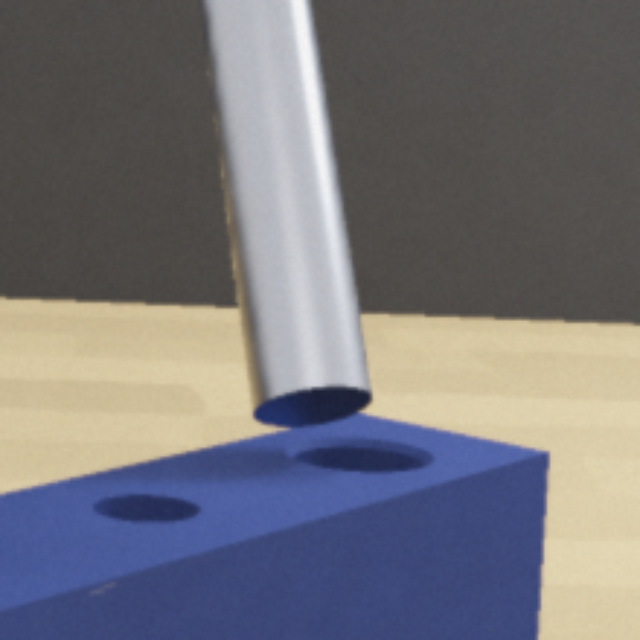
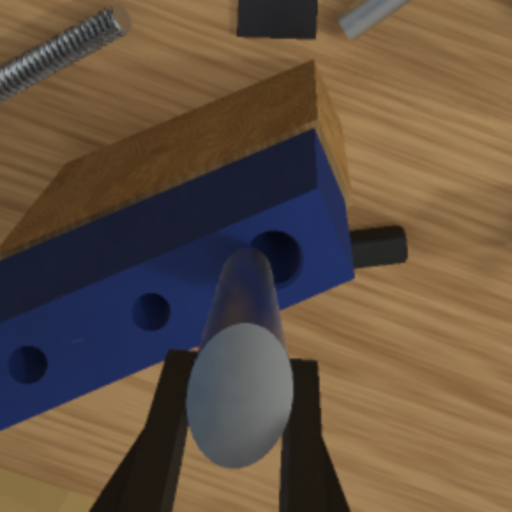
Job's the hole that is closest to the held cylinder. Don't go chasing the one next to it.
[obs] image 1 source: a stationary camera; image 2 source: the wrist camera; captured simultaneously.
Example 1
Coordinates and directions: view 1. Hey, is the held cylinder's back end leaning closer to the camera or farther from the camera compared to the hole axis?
farther
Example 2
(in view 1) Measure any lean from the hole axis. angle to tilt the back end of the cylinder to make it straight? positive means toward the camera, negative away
+29.6°
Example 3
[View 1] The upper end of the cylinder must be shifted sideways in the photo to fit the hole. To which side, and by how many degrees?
Right, 11.5°
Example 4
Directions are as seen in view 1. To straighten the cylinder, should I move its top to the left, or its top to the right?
Top to the right
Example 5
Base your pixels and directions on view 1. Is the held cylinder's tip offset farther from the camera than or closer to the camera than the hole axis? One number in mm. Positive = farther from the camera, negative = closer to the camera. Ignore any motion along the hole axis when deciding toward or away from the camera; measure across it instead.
-4.2
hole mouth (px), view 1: (359, 454)
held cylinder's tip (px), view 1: (312, 407)
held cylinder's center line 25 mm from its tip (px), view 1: (286, 221)
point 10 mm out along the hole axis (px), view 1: (364, 375)
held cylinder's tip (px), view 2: (246, 279)
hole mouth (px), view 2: (272, 259)
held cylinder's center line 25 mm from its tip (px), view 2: (245, 297)
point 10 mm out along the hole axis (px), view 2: (270, 287)
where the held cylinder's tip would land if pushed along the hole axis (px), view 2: (248, 261)
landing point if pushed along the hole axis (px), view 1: (309, 459)
